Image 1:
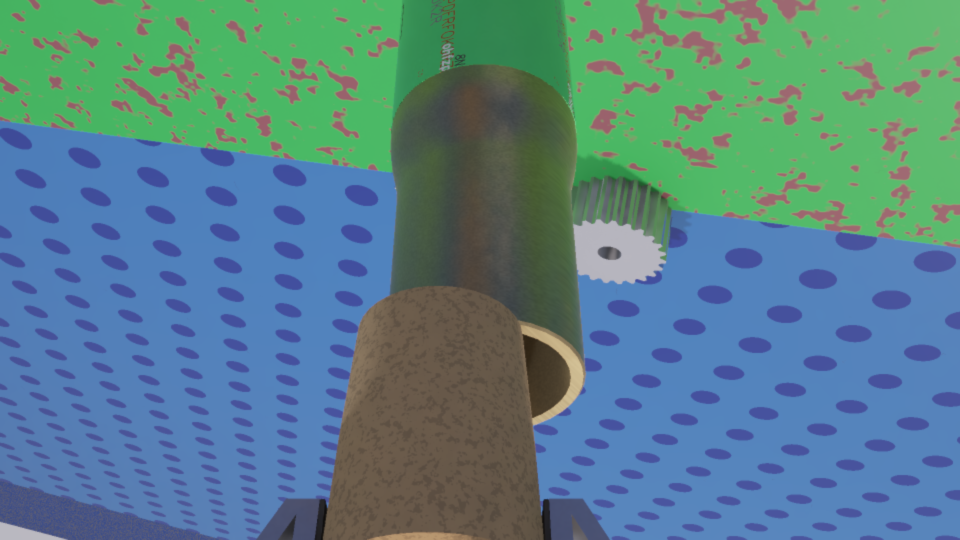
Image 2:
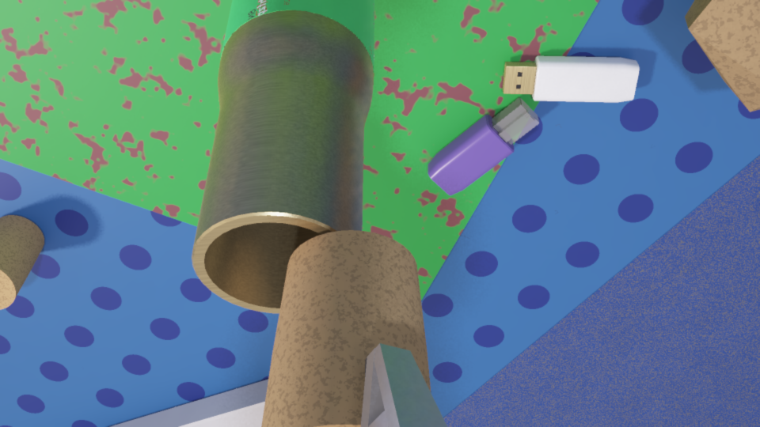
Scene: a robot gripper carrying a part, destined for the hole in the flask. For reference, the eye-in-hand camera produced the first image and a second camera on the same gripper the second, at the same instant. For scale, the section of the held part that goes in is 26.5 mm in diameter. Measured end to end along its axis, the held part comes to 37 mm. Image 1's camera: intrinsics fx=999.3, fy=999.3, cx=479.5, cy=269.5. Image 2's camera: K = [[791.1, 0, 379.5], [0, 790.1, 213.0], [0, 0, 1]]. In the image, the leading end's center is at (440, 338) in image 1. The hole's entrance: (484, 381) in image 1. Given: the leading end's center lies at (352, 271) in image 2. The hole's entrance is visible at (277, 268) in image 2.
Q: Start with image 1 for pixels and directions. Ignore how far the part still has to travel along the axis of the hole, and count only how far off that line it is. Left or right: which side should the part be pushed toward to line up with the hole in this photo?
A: right

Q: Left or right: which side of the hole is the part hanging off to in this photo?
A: left

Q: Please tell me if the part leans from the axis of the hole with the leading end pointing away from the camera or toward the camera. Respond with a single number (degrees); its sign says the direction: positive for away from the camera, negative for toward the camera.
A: 0

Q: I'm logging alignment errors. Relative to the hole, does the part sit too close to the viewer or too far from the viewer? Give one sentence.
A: It sits too close to the viewer.
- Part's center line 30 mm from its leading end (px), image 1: (434, 528)
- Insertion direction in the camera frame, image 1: [0.00, -0.76, 0.65]
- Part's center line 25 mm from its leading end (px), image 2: (349, 392)
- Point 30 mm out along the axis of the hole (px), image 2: (261, 416)
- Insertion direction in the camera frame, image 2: [0.00, -0.76, 0.65]
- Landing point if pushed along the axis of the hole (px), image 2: (352, 266)
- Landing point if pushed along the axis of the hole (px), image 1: (440, 332)

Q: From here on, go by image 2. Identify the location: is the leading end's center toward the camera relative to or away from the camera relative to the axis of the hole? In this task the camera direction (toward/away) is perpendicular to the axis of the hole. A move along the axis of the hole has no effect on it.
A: Toward

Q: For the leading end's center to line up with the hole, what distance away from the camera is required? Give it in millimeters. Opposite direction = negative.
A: 2.0
